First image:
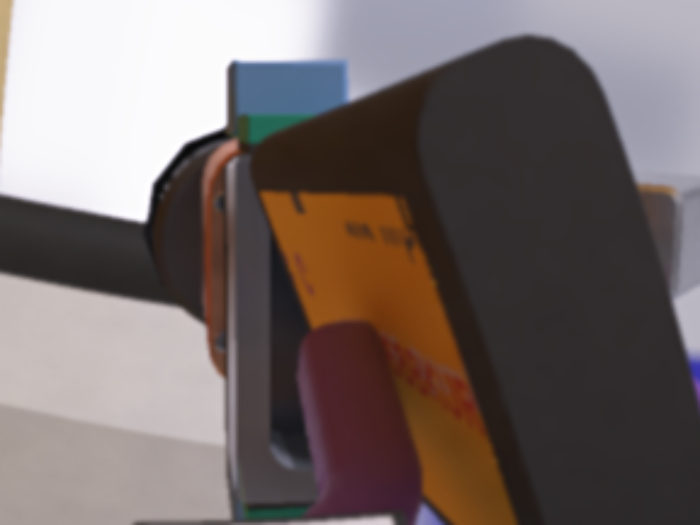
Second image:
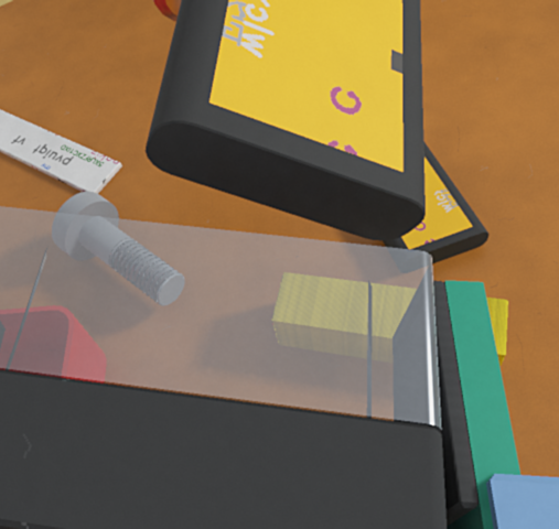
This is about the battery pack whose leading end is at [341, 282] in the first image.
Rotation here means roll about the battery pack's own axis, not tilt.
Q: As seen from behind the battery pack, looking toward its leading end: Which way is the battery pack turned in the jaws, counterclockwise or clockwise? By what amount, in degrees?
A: 21° counterclockwise
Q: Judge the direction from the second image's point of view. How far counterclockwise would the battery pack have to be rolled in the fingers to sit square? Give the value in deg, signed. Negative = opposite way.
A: 21
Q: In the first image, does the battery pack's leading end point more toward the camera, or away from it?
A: Away
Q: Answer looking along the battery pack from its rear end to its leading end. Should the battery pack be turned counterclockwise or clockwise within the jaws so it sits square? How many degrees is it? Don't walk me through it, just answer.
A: 21° clockwise
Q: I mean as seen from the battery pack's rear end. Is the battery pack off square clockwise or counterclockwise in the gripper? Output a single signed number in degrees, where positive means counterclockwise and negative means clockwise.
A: 21
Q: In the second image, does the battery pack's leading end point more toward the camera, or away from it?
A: Toward
